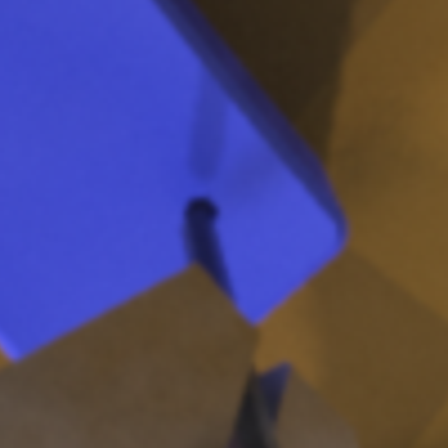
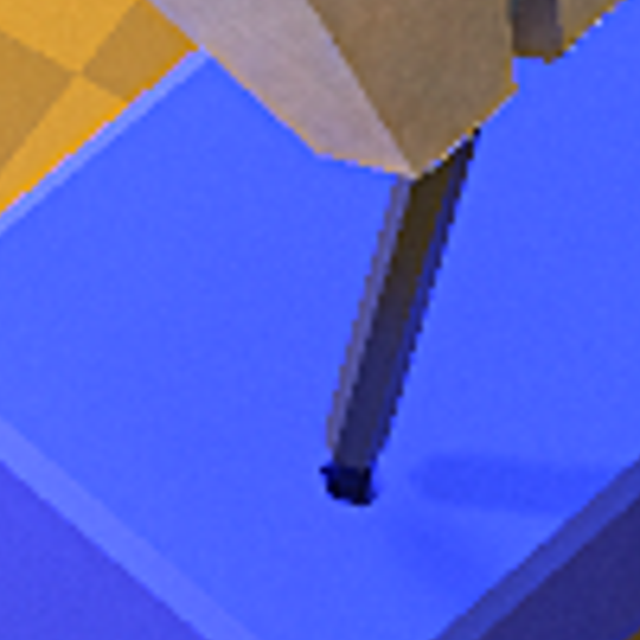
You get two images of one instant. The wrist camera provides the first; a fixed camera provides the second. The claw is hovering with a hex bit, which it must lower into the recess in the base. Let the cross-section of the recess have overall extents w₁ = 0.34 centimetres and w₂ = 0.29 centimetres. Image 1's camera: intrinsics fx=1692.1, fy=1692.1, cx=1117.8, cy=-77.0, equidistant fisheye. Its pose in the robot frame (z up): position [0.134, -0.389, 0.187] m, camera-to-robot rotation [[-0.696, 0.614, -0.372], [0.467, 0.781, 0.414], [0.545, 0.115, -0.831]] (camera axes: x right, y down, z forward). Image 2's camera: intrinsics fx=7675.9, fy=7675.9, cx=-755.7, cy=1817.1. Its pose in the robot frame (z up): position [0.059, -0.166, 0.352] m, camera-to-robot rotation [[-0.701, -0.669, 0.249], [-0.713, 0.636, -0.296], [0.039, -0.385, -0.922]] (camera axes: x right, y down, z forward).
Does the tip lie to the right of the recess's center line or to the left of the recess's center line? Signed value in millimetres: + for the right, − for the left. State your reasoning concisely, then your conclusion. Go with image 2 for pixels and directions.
Tip at (352, 444), recess at (354, 478)
Gap along the axis ≈ 2.3 mm
Pushed straight in, it lands at (344, 470)
Its miss has a component of 11.6 px to the left
Scale that way ≈ 21.03 px/mm
Offset = 11.6 / 21.03 = 0.6 mm
So: -0.6

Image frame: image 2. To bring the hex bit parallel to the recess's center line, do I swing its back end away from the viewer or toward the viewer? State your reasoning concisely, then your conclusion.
If it were straight, the hex bit would be seen about 34° from end-on
It's seen about 33° from end-on
Its back end leans 34 - 33 = 1° toward the viewer, so its tip points away from the viewer
So: Away
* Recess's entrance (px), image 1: (201, 213)
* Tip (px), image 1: (197, 226)
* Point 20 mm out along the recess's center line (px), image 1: (214, 286)
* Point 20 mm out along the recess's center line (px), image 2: (430, 237)
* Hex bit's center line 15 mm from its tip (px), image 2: (403, 270)
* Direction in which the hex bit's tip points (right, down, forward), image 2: [-0.02, 0.36, 0.93]
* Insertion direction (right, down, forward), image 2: [-0.04, 0.38, 0.92]
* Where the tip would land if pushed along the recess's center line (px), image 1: (196, 218)
